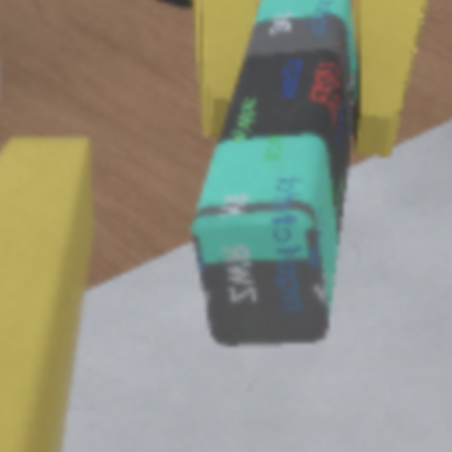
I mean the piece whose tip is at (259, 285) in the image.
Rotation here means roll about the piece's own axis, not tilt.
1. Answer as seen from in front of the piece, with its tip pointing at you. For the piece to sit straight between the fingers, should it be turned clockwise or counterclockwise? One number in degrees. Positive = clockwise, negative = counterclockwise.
14
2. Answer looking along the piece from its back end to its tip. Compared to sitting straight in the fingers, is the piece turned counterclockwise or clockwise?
clockwise
